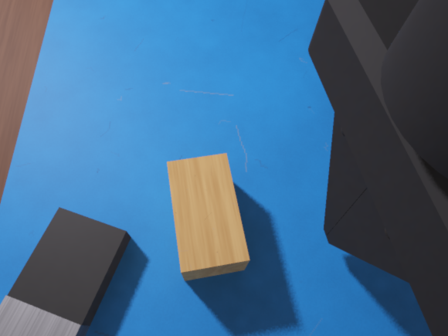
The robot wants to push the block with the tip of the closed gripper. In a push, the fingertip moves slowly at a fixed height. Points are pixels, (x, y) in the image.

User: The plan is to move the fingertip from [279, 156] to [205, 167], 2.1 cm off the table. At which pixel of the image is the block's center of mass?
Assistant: [205, 216]

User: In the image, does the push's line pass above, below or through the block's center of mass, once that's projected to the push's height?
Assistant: Above it

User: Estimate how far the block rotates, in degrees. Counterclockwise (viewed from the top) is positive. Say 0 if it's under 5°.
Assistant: 24
